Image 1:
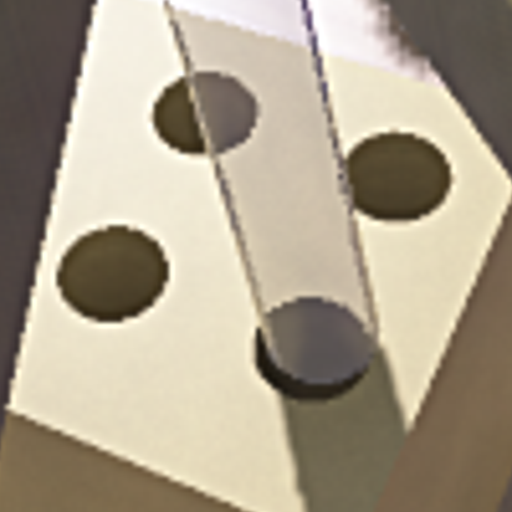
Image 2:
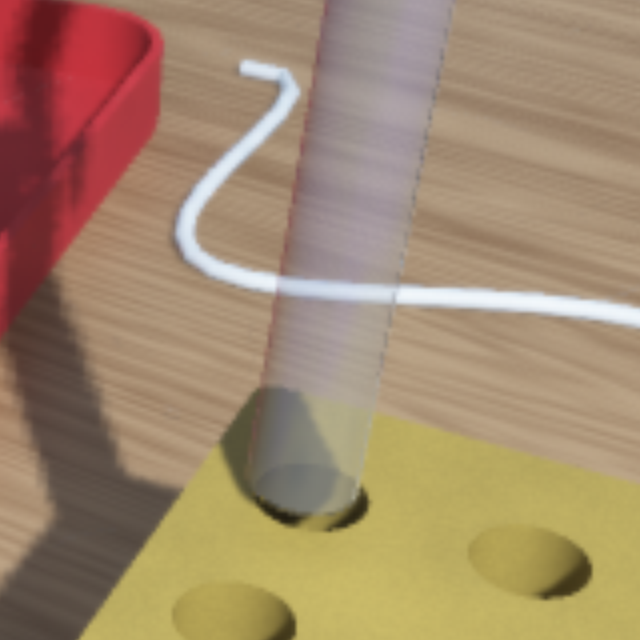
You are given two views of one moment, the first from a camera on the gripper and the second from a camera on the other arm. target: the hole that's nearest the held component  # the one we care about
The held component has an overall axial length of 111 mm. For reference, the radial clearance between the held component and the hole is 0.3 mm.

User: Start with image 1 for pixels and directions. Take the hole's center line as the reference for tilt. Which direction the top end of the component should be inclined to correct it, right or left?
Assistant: It should be inclined to the right.
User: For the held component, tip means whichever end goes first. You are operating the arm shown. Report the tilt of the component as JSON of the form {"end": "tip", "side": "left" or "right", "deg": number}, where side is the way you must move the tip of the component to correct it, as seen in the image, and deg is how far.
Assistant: {"end": "tip", "side": "left", "deg": 4}
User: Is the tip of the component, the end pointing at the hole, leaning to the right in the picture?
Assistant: Yes
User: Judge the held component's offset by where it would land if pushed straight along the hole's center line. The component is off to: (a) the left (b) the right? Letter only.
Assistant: b
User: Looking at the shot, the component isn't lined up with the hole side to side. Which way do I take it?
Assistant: Left
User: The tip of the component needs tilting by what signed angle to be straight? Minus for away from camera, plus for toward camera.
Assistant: +3°
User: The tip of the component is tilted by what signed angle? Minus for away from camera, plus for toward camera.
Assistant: -3°
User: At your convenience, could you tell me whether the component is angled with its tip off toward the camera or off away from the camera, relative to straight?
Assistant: Away
